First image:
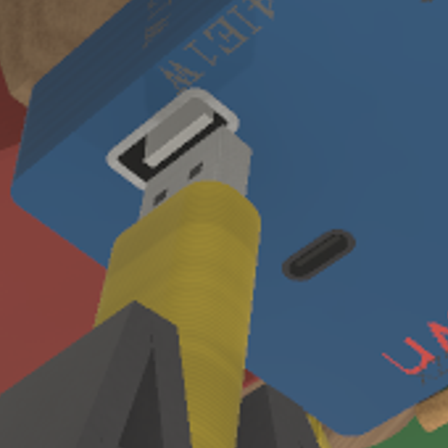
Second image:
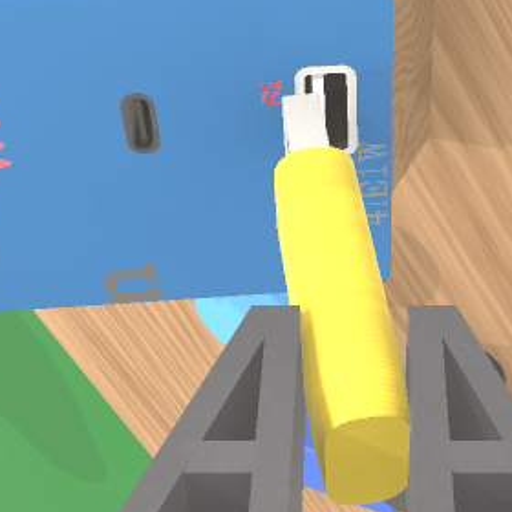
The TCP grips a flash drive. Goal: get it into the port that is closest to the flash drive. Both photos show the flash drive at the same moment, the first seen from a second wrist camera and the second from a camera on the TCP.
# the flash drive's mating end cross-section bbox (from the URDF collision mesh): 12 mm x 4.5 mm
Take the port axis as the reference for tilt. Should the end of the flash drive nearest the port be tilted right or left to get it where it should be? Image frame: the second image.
right
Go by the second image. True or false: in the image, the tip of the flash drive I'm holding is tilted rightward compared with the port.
False
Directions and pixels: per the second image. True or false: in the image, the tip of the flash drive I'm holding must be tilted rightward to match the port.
True
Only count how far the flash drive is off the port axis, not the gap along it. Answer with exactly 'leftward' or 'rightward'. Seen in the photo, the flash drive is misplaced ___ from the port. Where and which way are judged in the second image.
leftward
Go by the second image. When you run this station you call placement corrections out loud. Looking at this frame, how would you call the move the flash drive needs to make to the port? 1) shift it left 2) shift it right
2
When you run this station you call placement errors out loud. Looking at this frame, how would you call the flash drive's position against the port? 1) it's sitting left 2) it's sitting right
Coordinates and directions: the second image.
1
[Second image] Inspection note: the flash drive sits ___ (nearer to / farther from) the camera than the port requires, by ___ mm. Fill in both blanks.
Farther from, 0.8 mm
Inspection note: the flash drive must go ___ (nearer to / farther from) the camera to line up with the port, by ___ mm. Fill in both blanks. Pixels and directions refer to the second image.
Nearer to, 0.8 mm
